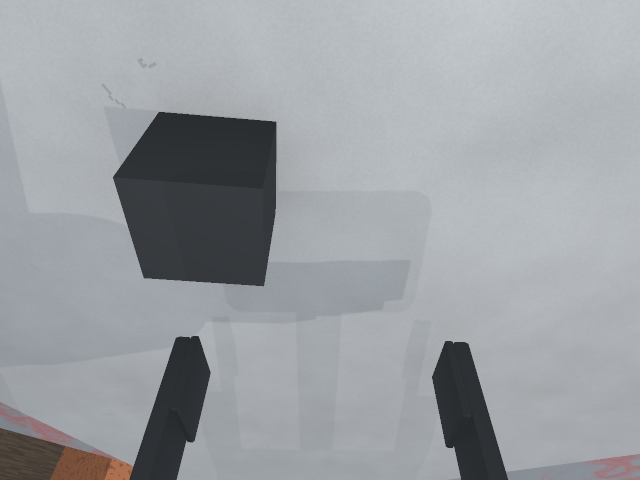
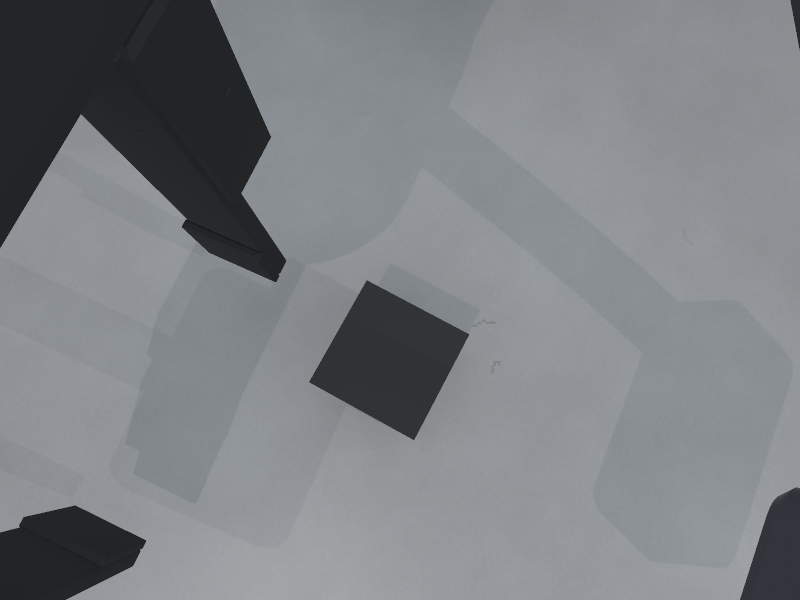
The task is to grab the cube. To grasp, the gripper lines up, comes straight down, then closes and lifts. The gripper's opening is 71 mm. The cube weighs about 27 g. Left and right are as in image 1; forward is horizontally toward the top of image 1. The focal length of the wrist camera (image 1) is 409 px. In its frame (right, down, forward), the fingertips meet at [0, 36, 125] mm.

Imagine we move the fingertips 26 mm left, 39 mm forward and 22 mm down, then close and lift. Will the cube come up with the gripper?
Yes.
